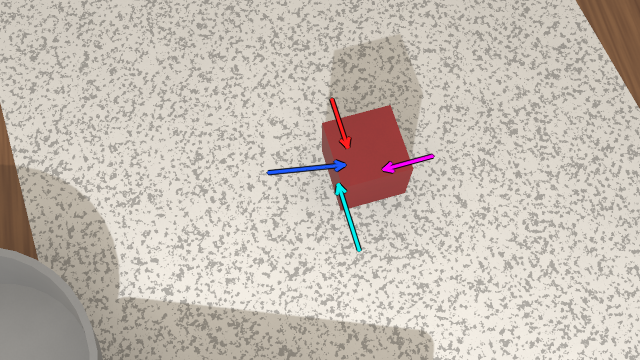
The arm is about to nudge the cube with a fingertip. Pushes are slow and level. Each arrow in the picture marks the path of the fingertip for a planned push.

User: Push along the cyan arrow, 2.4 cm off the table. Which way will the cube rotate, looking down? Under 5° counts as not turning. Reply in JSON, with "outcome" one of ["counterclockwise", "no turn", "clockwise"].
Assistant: {"outcome": "clockwise"}
